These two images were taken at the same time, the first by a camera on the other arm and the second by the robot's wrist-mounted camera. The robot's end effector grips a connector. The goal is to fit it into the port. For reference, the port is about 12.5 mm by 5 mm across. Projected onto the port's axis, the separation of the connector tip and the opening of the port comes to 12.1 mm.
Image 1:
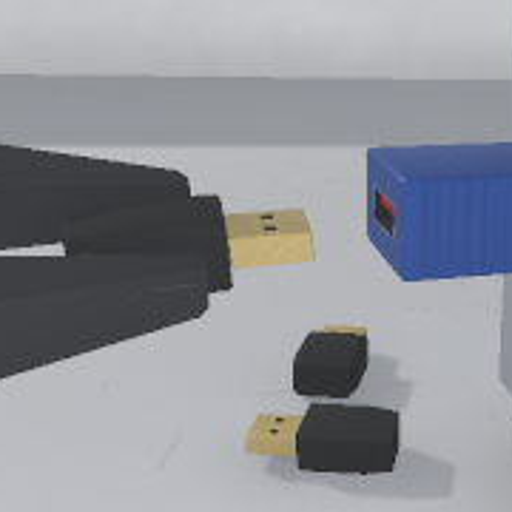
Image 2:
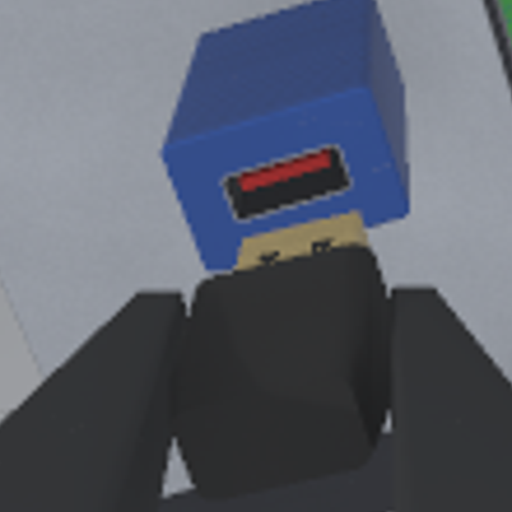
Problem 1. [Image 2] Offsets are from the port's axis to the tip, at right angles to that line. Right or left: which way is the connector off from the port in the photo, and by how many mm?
Right, 2.7 mm
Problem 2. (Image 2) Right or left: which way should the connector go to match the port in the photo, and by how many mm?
Left, 2.7 mm
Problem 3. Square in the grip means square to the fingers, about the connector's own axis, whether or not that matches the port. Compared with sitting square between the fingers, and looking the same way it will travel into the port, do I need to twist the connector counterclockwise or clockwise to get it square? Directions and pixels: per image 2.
clockwise
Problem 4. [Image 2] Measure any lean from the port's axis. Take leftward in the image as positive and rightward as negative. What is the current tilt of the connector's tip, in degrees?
-2°
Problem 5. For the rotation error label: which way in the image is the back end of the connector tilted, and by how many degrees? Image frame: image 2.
Left, 2°
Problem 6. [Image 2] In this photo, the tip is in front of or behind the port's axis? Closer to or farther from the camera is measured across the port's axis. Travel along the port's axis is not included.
Behind
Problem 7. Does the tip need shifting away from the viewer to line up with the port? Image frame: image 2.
No
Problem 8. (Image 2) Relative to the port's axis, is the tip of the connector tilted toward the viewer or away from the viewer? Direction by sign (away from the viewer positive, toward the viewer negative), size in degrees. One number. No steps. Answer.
-3
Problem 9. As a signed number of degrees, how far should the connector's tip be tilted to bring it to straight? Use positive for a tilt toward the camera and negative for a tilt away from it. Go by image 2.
-3°
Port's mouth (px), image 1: (383, 212)
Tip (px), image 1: (308, 234)
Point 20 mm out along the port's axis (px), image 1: (252, 220)
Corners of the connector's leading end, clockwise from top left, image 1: (302, 207), (312, 232), (314, 261), (304, 235)
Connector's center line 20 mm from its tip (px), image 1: (169, 245)
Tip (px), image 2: (307, 243)
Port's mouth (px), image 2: (287, 183)
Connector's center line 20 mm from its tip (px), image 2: (287, 351)
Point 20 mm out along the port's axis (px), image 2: (276, 265)
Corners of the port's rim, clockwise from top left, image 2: (222, 179), (336, 145), (350, 187), (238, 220)
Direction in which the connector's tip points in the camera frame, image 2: [-0.03, -0.37, 0.93]
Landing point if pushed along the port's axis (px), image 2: (311, 194)
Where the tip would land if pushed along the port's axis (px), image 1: (387, 229)
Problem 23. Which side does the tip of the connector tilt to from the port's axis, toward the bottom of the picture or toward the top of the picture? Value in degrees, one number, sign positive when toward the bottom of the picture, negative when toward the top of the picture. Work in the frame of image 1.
-1
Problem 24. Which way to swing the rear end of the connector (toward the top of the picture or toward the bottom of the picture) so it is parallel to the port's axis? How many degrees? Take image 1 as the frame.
1 degree up
